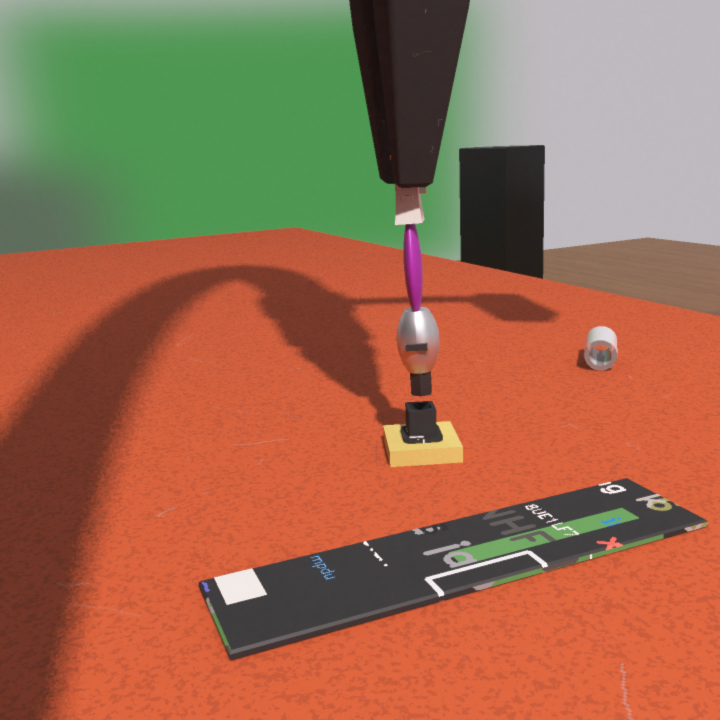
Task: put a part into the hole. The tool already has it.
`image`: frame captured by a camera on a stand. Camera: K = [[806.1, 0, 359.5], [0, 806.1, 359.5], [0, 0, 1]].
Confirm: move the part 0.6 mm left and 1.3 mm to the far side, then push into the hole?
No. That move goes the wrong way. Tilt the part's back end 2° right, pivoting on its leading end. Twist it 11° counterclockwise, as seen from its back end. Shift the part 0.6 mm left and 1.3 mm to the near side. Then slide it straight in.
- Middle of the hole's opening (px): [420, 406]
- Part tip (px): [421, 393]
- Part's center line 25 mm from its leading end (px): [416, 322]
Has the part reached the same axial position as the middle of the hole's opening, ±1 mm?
No
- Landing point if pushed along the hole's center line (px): [422, 405]
